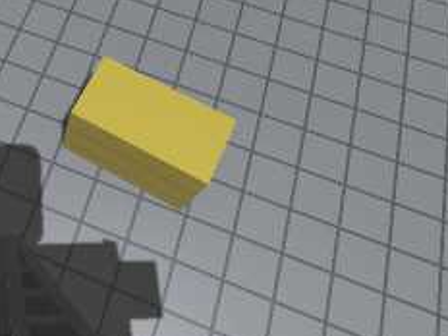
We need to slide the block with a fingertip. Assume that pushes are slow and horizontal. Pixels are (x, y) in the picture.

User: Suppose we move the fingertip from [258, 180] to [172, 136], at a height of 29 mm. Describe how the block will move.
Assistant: It slides along with almost no turn.
